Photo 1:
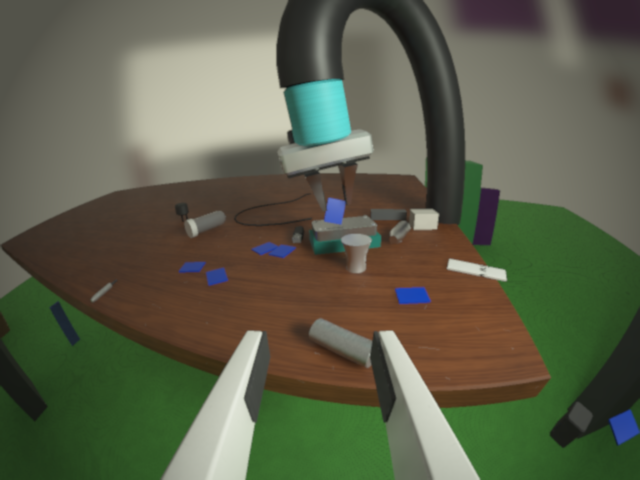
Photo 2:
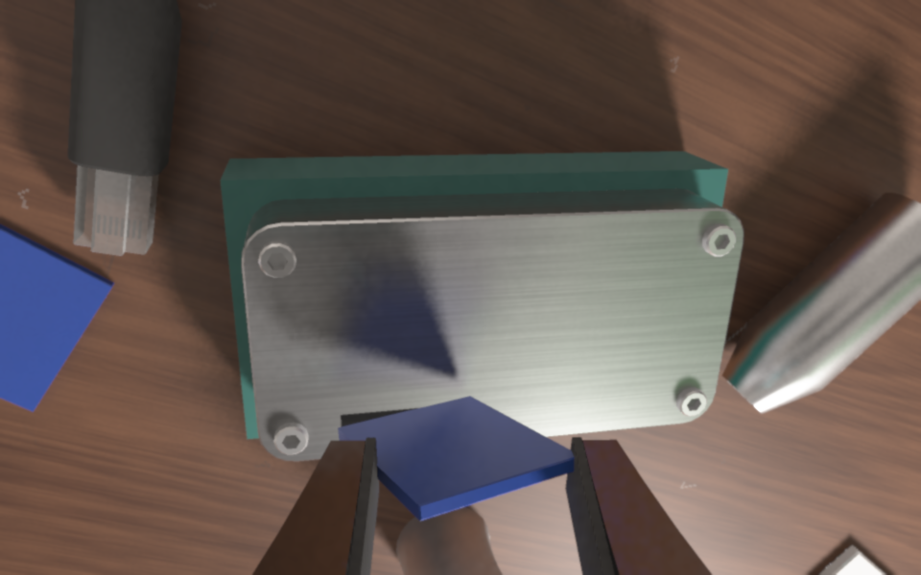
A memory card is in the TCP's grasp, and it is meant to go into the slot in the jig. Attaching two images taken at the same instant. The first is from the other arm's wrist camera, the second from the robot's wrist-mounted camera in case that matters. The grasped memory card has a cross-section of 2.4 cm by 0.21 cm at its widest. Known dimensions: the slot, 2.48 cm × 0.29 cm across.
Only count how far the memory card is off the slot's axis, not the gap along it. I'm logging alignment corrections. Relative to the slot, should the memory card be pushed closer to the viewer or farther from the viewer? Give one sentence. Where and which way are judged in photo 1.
It should be pushed closer to the viewer.

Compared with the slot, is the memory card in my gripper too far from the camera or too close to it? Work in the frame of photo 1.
It's too far from the camera.

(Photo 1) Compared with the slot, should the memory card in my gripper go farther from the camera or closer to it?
It should go closer to the camera.

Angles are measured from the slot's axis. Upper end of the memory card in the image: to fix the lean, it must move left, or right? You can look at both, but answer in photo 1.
left

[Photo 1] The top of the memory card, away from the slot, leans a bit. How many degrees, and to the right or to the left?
12° to the right

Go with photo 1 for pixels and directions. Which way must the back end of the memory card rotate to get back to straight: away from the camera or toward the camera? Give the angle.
Toward the camera, 17°

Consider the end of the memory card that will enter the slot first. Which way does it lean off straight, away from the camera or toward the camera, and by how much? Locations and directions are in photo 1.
Toward the camera, 17°

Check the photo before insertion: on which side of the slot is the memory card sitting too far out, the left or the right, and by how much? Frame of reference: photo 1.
The left, 2.4 mm
